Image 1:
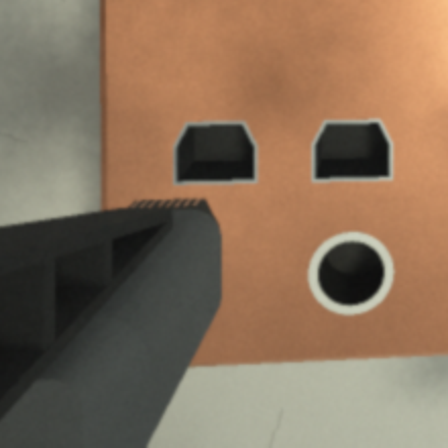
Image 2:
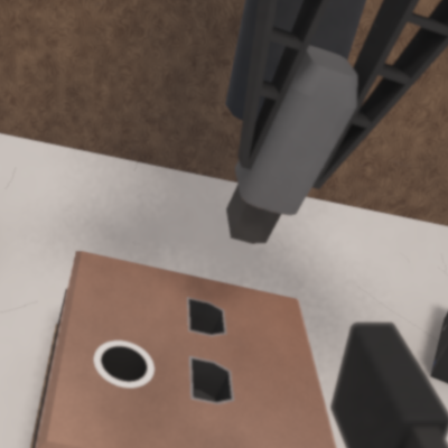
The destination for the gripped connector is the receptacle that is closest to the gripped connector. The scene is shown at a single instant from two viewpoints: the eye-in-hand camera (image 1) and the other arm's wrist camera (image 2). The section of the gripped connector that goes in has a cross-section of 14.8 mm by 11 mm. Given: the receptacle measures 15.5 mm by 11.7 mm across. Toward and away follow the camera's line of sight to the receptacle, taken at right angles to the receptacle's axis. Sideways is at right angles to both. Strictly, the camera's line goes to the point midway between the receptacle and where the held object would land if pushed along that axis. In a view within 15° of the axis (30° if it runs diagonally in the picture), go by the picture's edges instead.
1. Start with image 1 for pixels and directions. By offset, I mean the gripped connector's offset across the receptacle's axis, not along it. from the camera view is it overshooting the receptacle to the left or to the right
to the right

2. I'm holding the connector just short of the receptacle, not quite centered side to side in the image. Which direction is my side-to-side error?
Rightward.

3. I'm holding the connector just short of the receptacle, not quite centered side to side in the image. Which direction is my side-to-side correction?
Leftward.

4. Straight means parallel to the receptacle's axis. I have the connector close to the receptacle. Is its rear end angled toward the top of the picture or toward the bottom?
Top

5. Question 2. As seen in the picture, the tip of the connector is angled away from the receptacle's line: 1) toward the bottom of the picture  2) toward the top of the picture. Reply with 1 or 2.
1

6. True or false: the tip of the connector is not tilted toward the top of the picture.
True

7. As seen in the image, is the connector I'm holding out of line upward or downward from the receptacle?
downward

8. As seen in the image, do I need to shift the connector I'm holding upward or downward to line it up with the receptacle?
upward
